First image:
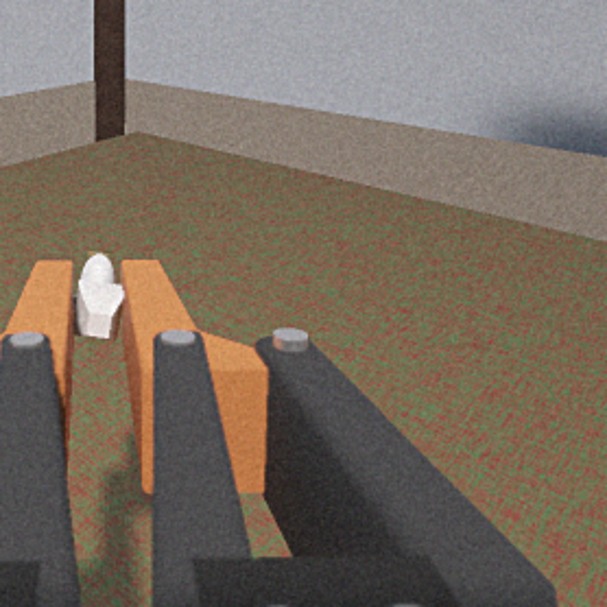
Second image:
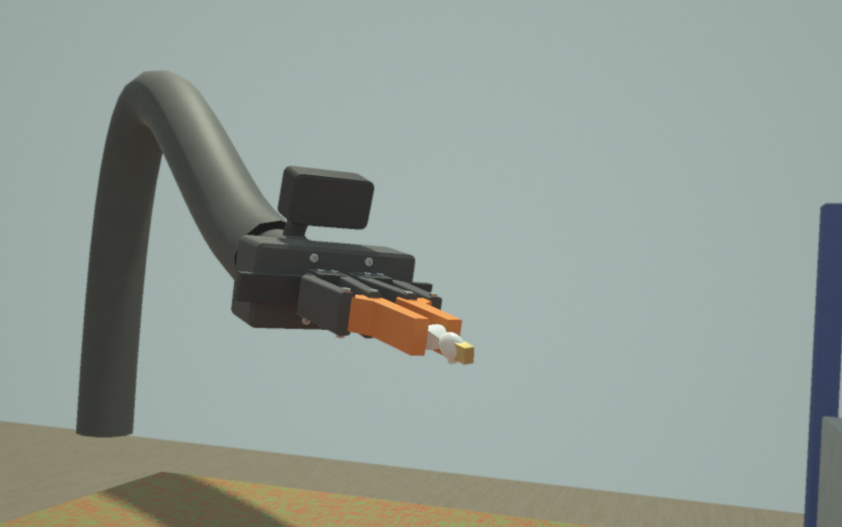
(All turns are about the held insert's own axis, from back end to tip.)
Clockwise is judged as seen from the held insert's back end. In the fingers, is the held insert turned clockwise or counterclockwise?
clockwise

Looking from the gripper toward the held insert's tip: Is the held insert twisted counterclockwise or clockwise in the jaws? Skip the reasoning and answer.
clockwise
